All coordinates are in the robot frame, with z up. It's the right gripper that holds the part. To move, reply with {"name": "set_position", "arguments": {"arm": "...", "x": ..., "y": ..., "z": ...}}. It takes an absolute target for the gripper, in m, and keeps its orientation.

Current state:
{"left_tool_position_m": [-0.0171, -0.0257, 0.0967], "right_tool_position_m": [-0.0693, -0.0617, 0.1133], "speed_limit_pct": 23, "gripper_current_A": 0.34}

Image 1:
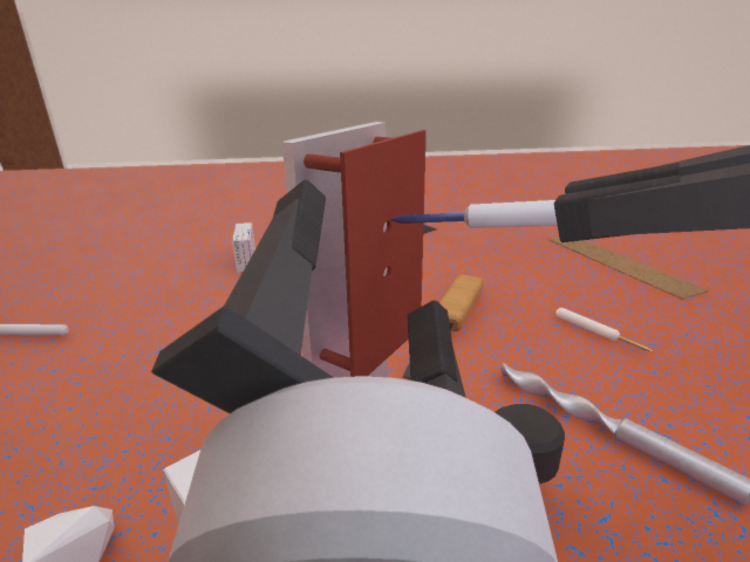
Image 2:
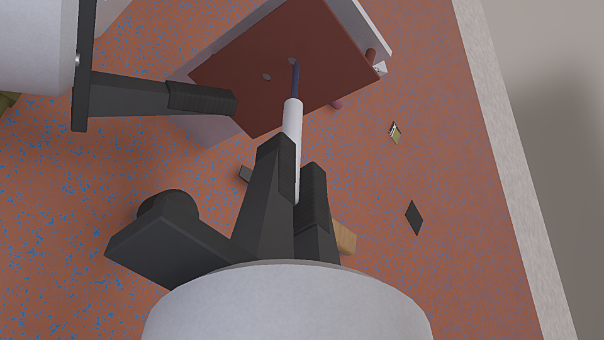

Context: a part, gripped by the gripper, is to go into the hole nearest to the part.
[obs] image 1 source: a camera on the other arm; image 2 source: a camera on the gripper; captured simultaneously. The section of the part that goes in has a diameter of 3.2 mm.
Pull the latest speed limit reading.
23%
